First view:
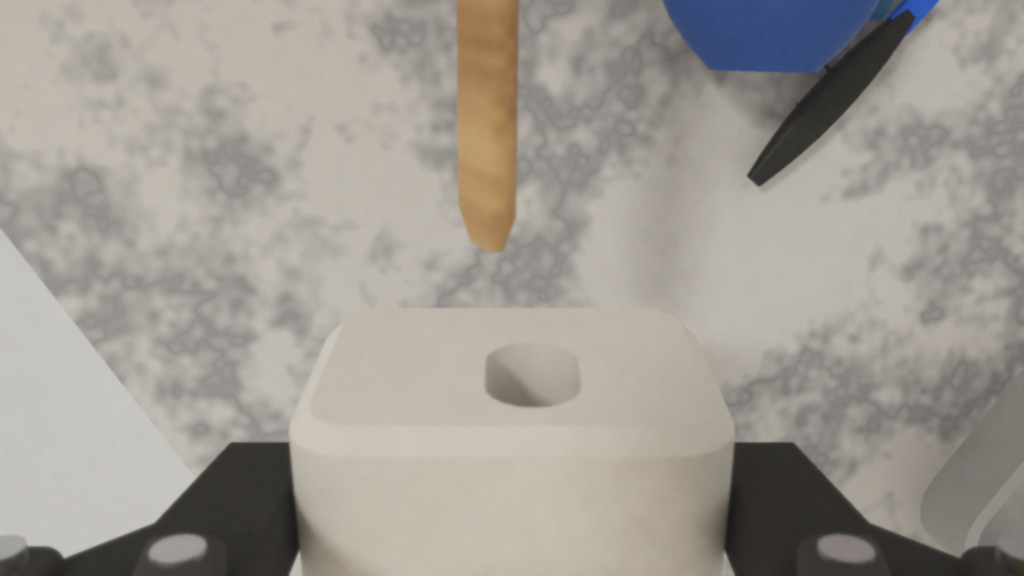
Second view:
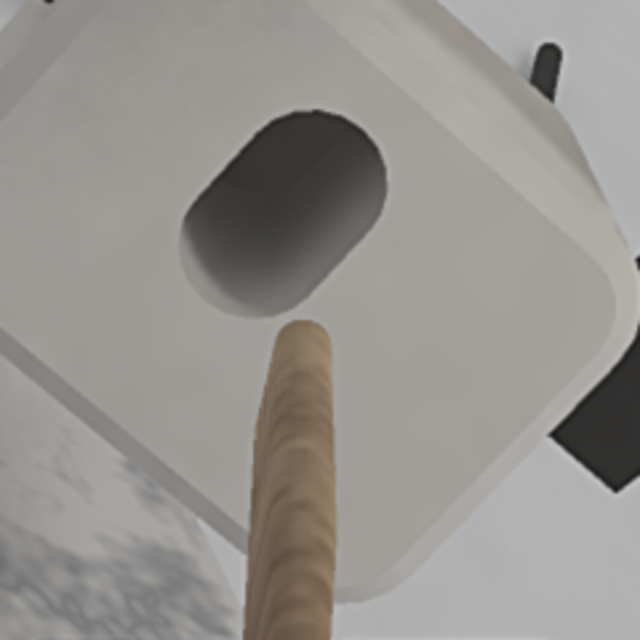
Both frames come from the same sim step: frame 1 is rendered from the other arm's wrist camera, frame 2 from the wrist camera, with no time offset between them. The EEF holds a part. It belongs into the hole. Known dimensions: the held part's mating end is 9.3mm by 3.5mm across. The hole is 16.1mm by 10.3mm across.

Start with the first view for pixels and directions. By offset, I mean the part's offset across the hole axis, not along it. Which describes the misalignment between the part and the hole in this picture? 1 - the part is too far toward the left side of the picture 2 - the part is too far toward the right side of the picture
1
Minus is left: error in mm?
-4.9 mm
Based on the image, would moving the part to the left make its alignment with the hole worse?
Yes
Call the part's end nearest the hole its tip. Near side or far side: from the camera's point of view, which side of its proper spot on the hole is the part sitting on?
Far side
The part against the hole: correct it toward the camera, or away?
toward the camera
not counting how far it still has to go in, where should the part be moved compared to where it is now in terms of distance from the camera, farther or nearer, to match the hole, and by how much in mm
nearer, 4.6 mm
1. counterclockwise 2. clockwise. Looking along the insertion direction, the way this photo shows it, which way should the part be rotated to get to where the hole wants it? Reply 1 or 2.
2
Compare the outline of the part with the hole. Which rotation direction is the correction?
Clockwise
